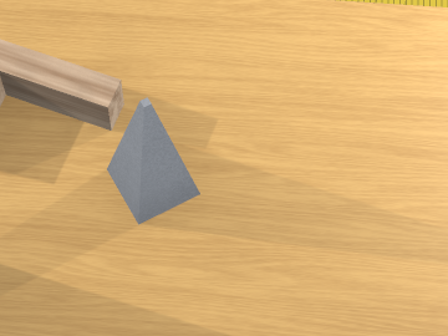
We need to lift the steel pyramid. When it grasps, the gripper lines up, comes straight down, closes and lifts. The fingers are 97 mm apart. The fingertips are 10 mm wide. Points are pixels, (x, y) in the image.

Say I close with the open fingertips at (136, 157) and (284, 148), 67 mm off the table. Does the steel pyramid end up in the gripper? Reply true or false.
false
